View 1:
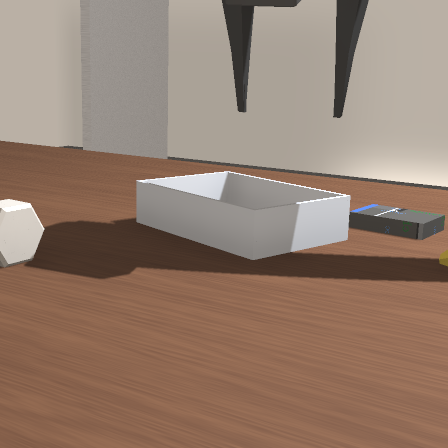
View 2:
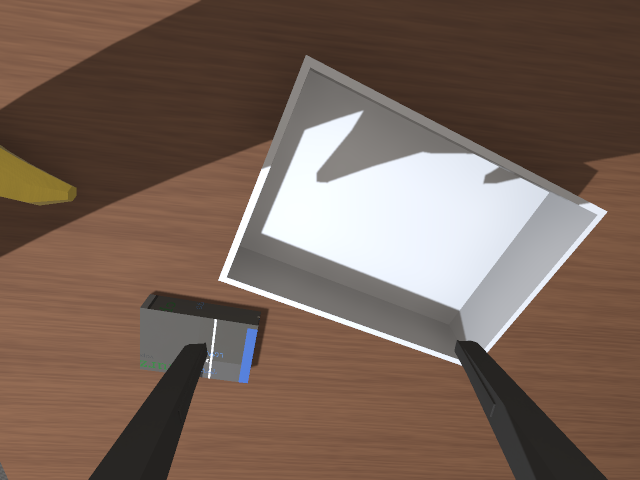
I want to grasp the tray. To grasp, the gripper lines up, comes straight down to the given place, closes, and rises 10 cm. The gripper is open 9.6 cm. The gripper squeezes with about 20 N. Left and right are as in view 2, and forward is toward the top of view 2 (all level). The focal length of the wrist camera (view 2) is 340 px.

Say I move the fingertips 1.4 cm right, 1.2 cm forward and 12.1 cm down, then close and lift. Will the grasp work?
No
